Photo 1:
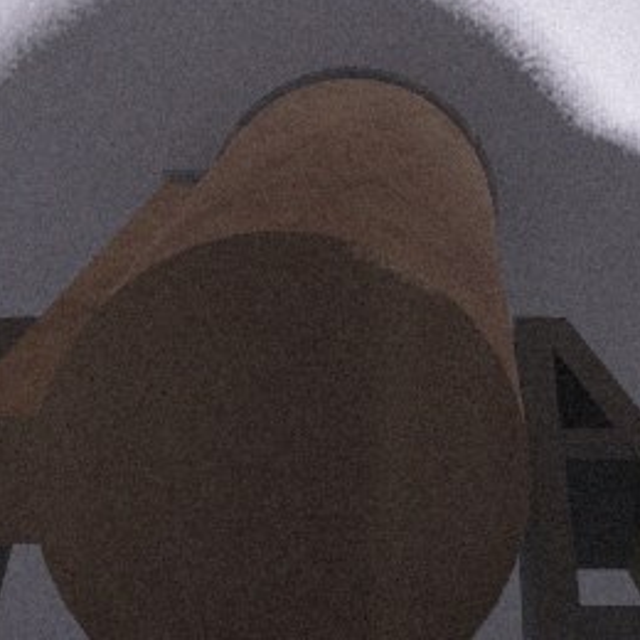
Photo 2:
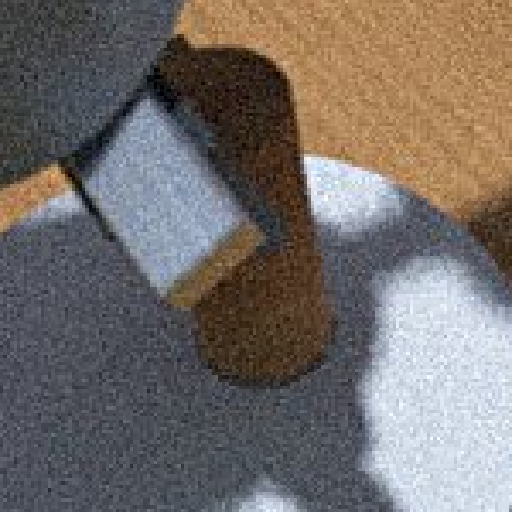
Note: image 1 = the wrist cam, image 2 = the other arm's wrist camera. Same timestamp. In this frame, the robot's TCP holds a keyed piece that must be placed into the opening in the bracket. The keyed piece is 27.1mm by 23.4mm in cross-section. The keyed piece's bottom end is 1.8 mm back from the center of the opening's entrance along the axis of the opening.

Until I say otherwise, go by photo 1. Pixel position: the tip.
[351, 219]
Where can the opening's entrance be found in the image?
[352, 213]
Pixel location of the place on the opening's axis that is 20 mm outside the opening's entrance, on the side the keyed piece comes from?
[335, 272]
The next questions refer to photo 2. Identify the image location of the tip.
[264, 327]
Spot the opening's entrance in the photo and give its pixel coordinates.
[266, 332]
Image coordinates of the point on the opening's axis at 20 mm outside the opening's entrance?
[250, 262]
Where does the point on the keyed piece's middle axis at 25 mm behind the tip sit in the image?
[243, 237]
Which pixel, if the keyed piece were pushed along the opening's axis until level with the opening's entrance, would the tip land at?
[265, 332]
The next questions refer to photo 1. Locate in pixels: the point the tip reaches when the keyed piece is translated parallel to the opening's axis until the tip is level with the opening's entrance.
[352, 214]
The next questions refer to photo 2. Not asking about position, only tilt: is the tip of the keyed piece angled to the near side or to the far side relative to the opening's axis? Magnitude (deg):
0.1° to the far side
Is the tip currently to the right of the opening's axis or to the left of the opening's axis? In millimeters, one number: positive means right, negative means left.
0
